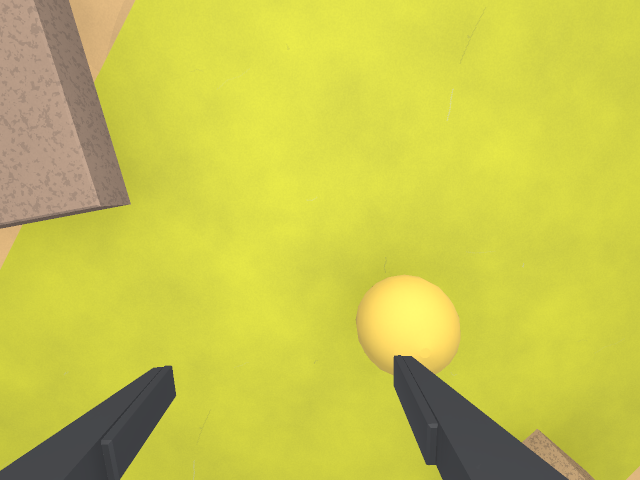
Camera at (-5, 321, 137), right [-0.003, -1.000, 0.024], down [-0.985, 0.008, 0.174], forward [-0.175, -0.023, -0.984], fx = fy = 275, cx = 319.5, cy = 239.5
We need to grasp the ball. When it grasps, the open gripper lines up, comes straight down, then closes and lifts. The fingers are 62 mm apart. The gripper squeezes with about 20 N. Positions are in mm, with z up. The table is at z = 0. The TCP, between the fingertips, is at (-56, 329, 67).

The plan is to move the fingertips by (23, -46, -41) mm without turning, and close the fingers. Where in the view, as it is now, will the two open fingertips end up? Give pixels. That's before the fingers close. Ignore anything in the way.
(329, 261) and (475, 255)

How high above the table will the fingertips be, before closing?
25 mm

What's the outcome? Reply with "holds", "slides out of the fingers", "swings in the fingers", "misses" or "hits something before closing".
misses
